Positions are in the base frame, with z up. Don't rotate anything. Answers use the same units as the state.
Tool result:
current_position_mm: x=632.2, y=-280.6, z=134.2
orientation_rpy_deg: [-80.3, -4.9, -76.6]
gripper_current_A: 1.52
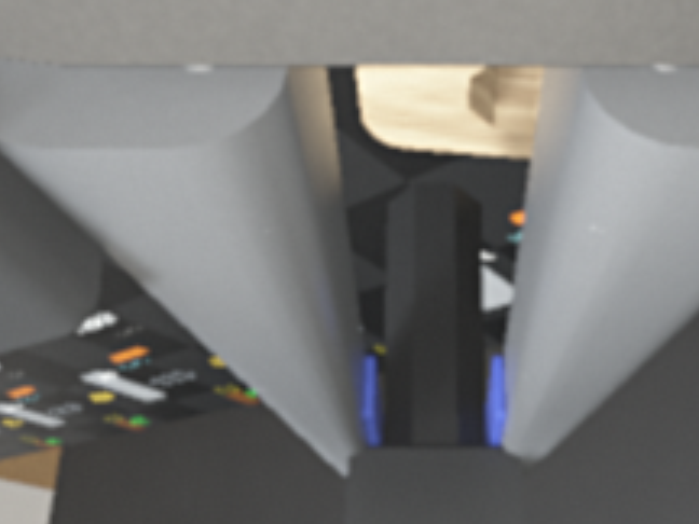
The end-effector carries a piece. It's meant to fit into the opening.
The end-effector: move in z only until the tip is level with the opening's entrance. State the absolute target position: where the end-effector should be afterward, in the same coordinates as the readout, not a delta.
x=632.2, y=-280.6, z=103.9

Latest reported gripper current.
1.52 A
